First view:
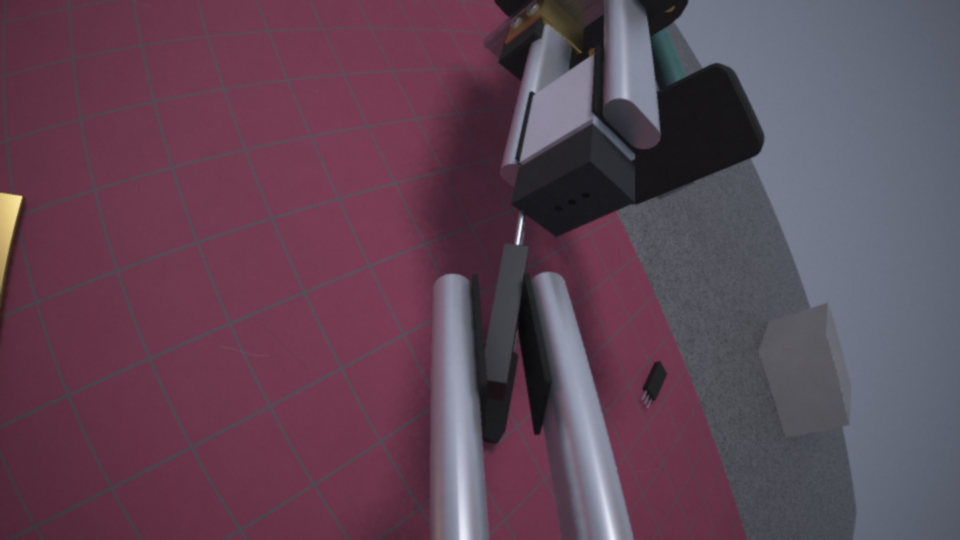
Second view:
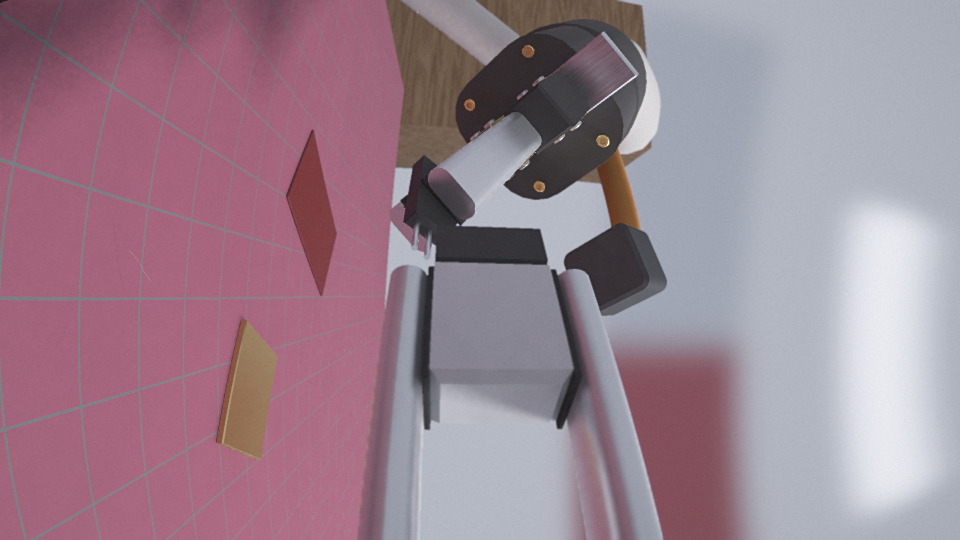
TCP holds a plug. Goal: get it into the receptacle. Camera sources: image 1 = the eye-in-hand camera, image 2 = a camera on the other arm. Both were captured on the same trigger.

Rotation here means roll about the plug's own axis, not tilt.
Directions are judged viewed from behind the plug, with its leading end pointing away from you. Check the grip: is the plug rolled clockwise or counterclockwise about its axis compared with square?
Counterclockwise
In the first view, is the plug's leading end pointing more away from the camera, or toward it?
Away
